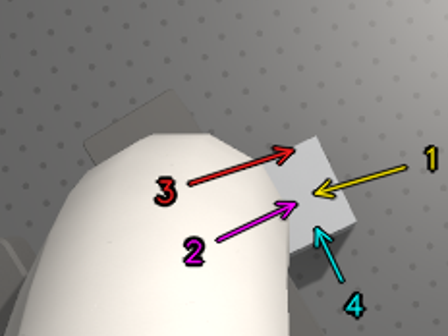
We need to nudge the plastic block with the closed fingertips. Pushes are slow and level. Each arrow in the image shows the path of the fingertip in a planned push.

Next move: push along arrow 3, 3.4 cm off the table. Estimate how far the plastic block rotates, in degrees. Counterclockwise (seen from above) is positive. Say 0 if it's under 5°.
-42
